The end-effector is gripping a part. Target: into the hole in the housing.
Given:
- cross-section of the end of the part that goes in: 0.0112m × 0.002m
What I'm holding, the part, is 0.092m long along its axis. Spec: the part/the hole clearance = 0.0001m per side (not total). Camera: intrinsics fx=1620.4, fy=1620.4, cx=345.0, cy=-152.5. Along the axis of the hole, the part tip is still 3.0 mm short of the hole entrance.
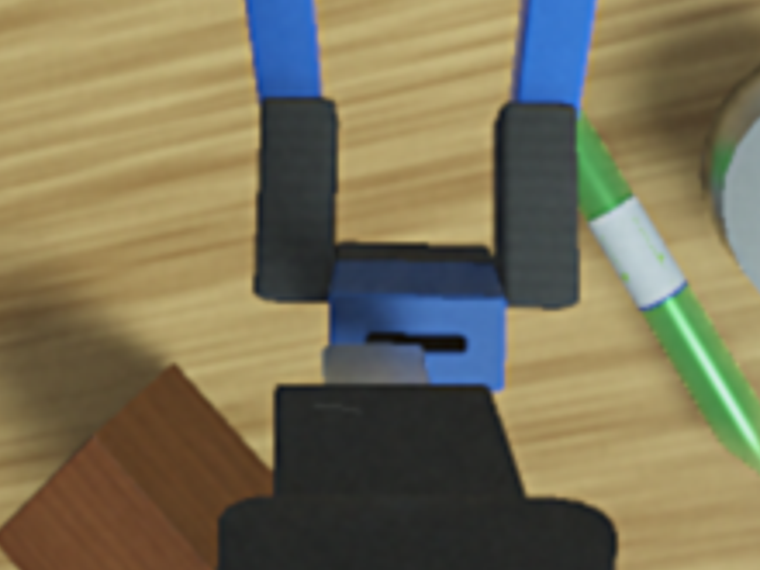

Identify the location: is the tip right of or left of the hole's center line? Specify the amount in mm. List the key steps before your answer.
Tip at (371, 352), hole at (416, 343)
Gap along the axis ≈ 3.0 mm
Pushed straight in, it lands at (371, 345)
Its miss has a component of 44.6 px left
Scale that way ≈ 9.05 px/mm
Offset = 44.6 / 9.05 = 4.9 mm
Answer: 4.9 mm left
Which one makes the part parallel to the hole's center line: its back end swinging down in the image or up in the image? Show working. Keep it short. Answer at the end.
Tip at (371, 352)
30 mm back along its center line: (393, 482)
If it were straight, that would be at (367, 442)
The difference has a component of 41.2 px down in the image
At about 11.24 px/mm, that's 41.2 / 11.24 = 3.7 mm
Its back end leans asin(3.7 / 30) = 7° that way, so its tip points up in the image
Answer: up
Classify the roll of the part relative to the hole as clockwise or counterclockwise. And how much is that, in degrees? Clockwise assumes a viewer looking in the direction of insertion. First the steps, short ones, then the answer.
Across its tip, its midline runs from (323, 352) to (419, 353)
Matched to the hole, that would run from (323, 352) to (419, 352)
So it's rolled about 0°
Answer: 0 deg
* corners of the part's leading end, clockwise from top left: (323, 344), (420, 344), (419, 361), (322, 360)
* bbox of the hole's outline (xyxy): [364, 331, 468, 354]
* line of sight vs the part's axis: 22 deg
